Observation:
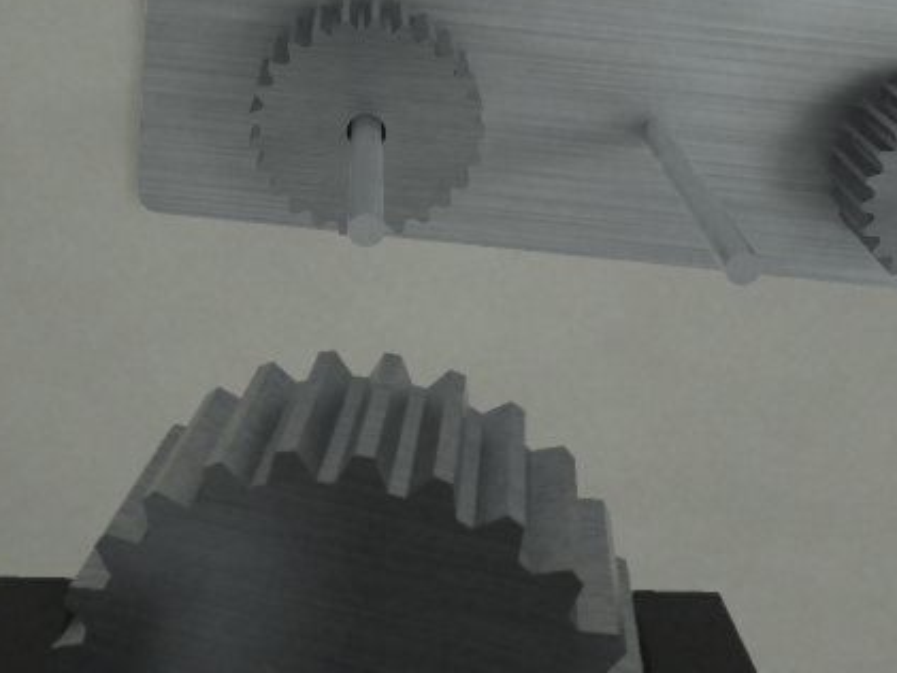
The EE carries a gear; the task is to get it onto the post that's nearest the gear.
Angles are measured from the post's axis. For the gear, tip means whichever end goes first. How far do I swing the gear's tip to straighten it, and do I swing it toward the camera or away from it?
9°, toward the camera

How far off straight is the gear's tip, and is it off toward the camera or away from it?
9°, away from the camera

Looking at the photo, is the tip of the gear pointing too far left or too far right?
It's pointing too far right.

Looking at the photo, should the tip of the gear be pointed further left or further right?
It should be pointed further left.

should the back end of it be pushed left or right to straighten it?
right

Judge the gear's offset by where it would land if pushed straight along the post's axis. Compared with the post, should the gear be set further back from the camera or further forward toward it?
Further back

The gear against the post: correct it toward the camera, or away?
away

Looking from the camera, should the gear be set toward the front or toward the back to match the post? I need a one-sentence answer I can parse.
It should be set toward the back.
